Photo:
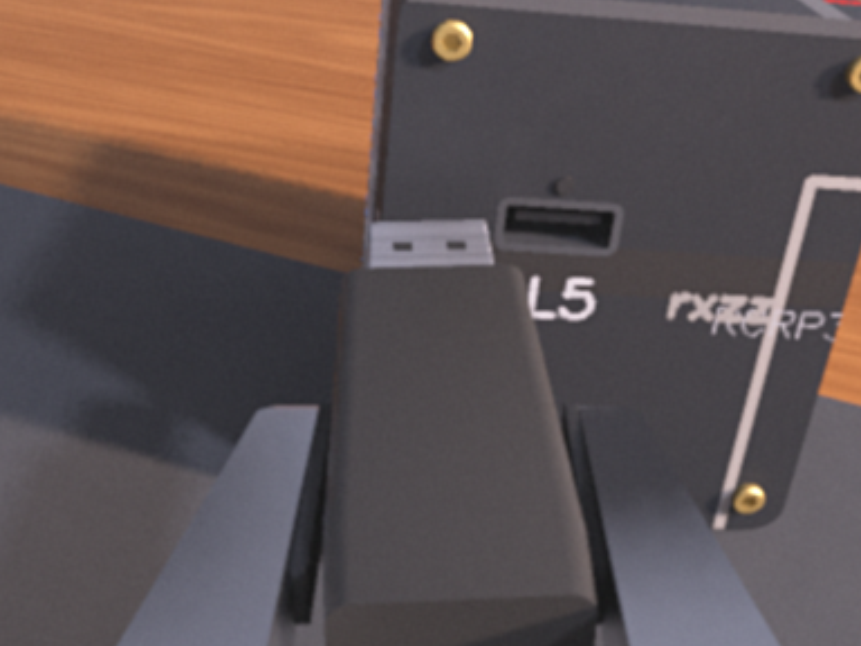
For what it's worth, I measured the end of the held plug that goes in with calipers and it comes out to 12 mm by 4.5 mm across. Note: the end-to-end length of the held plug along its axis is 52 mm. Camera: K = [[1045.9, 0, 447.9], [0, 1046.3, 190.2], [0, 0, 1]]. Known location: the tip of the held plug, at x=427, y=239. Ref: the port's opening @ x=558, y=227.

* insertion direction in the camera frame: [-0.06, -0.42, 0.90]
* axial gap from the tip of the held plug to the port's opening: 6.4 mm
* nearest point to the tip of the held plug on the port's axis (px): x=567, y=254
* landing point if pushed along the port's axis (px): x=425, y=212
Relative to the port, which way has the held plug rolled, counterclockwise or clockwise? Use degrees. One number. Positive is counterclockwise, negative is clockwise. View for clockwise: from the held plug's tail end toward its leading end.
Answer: +6
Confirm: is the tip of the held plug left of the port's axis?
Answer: yes
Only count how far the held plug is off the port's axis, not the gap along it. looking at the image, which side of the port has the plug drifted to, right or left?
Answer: left
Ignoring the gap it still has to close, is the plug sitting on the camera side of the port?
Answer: Yes
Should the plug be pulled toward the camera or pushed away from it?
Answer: pushed
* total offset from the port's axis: 15.0 mm
